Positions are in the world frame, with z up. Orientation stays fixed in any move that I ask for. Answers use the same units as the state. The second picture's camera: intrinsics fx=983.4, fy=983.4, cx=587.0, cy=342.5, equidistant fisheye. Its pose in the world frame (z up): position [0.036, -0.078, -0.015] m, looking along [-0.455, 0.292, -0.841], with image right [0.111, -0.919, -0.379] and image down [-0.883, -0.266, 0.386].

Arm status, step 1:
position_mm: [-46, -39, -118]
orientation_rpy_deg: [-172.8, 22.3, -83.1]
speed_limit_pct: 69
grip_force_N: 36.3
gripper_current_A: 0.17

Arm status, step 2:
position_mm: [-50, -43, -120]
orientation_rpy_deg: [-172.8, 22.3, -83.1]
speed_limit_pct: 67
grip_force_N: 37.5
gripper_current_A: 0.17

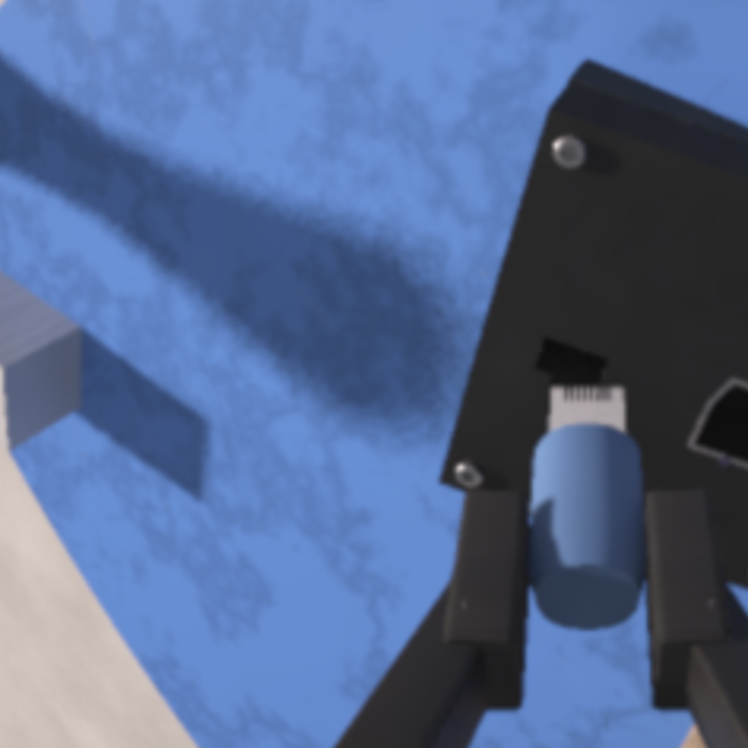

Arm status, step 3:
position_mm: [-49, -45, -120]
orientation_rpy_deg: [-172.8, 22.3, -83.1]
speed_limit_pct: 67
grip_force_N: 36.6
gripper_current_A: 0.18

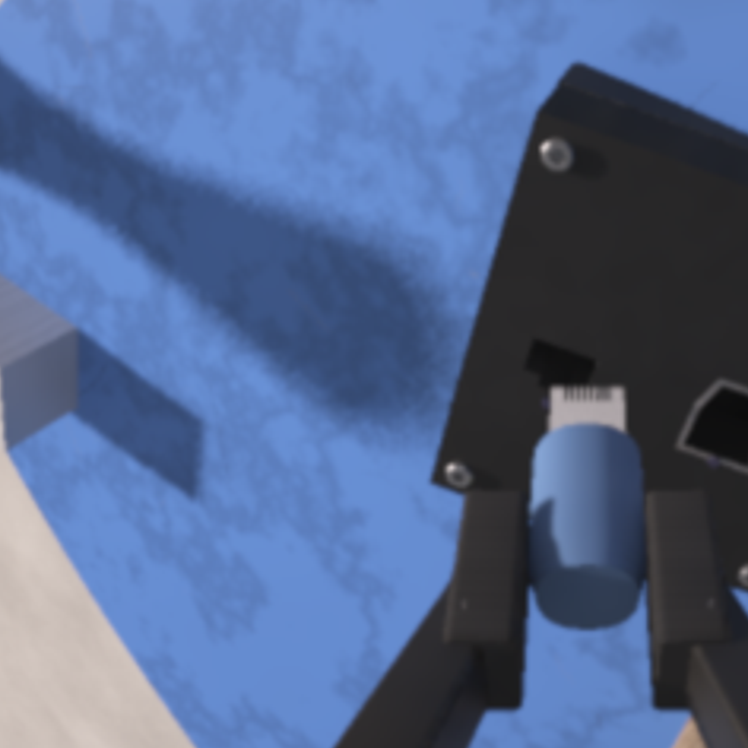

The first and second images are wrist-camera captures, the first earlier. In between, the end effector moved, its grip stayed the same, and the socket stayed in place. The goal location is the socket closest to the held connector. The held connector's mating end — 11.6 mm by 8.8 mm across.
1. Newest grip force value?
36.6 N
